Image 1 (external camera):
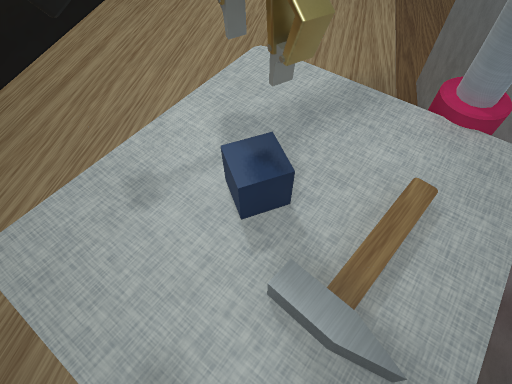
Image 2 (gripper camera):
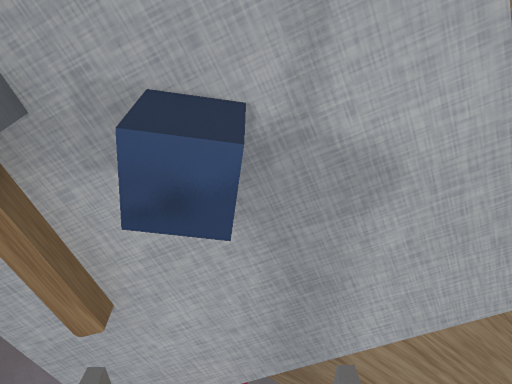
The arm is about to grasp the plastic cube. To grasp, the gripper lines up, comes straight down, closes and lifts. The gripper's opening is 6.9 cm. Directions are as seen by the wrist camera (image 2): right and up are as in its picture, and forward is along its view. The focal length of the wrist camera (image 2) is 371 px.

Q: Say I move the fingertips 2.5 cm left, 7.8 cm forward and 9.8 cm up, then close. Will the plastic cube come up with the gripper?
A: Yes.

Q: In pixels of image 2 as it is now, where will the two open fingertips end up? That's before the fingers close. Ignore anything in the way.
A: (121, 117) and (254, 116)
